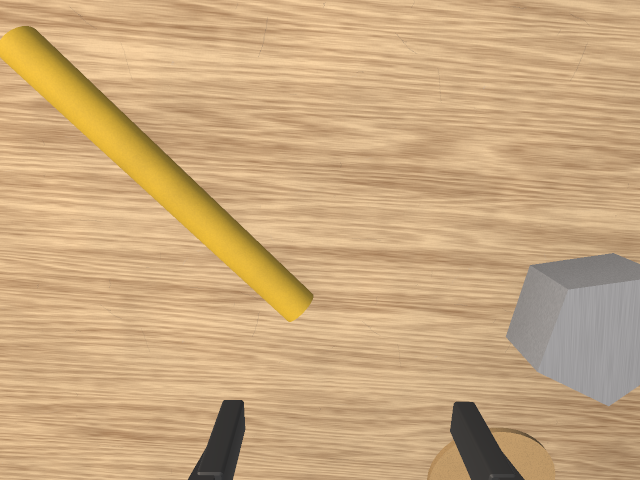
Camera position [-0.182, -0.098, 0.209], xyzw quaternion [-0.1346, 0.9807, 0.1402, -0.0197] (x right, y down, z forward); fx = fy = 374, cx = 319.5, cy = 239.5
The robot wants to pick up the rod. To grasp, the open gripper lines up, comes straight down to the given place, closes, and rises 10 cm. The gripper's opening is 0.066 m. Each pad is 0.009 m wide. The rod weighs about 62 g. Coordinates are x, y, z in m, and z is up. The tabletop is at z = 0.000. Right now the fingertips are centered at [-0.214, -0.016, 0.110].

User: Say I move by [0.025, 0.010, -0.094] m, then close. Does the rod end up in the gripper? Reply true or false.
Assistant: false

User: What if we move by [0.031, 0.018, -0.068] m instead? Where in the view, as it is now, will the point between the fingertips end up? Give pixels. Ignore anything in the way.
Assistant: [268, 331]

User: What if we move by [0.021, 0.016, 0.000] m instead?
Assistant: [272, 439]

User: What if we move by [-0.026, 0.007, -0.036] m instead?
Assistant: [394, 380]

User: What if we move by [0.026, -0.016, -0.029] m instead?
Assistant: [289, 310]
